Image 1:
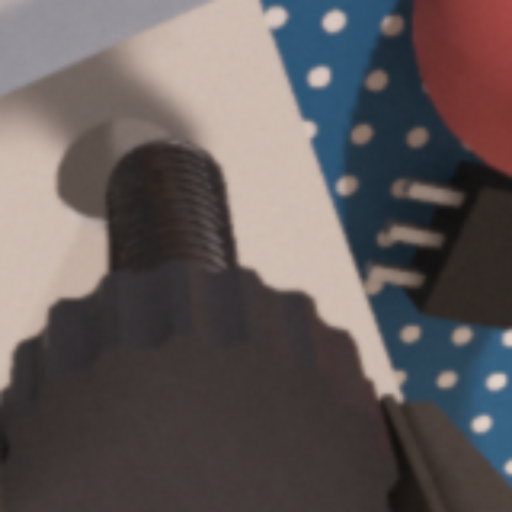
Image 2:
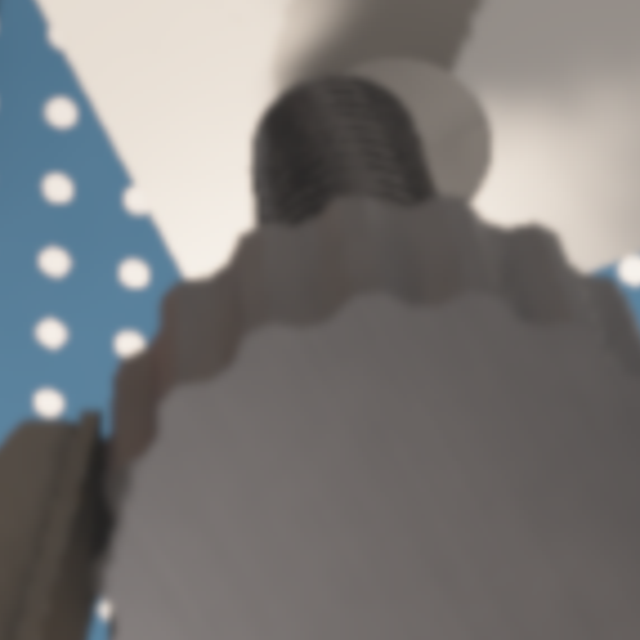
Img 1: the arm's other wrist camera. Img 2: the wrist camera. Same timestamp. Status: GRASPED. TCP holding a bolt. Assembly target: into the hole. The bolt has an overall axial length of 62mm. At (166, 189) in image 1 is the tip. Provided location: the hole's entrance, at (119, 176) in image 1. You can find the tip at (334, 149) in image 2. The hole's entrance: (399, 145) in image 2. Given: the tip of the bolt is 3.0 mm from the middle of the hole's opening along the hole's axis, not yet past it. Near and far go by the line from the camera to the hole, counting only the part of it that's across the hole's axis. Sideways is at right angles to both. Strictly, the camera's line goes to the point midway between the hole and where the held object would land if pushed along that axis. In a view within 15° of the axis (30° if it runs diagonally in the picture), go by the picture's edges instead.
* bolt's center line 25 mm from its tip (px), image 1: (174, 292)
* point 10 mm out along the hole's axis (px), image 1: (137, 214)
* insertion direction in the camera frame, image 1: [-0.10, -0.48, 0.87]
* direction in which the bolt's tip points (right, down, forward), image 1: [0.11, -0.46, 0.88]
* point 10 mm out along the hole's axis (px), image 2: (387, 190)
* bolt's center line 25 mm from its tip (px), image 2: (358, 280)
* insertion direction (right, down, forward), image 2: [0.11, -0.34, 0.93]
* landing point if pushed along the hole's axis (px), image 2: (339, 136)
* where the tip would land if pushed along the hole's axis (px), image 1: (160, 178)
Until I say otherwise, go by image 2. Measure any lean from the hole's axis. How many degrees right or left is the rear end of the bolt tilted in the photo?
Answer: 12° right.
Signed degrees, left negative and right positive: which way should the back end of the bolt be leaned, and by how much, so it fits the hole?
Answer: -12°
